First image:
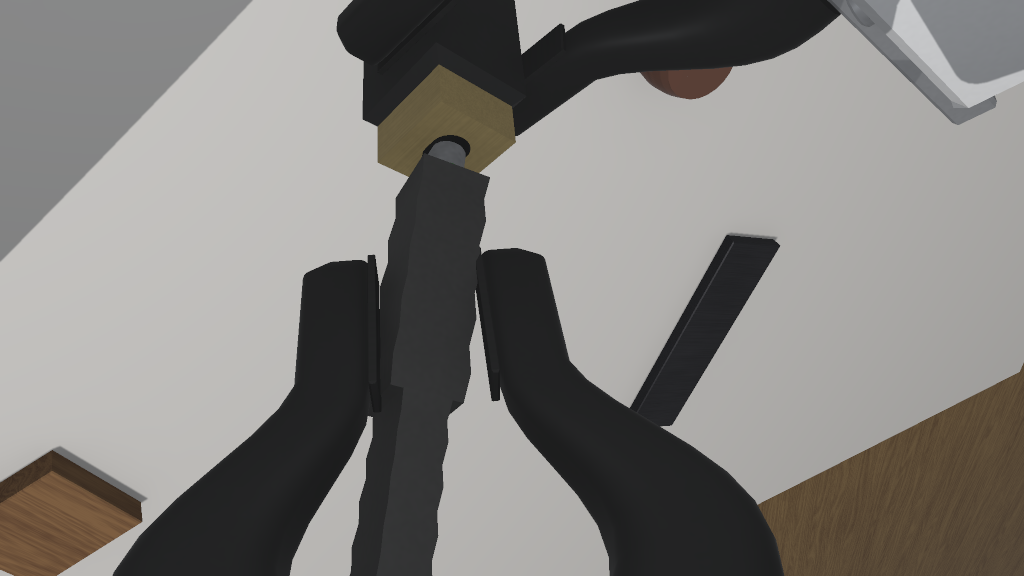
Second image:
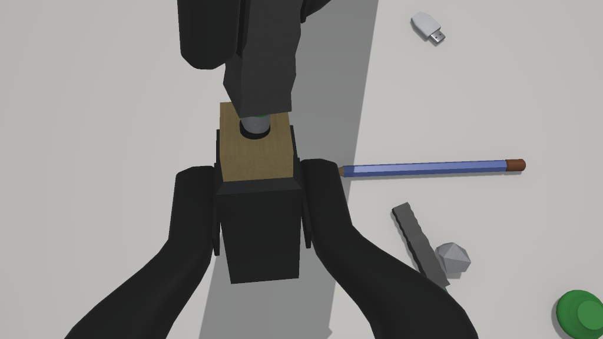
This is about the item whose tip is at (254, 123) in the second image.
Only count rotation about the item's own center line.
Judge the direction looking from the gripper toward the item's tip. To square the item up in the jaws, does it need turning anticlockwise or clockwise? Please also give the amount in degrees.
24.0 deg anticlockwise

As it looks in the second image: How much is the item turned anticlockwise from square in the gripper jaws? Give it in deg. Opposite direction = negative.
-24.0

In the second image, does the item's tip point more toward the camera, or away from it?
away

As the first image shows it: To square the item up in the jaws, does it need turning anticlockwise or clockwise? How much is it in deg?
24.0 deg anticlockwise

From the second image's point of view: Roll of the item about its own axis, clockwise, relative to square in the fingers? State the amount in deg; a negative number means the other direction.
24.0
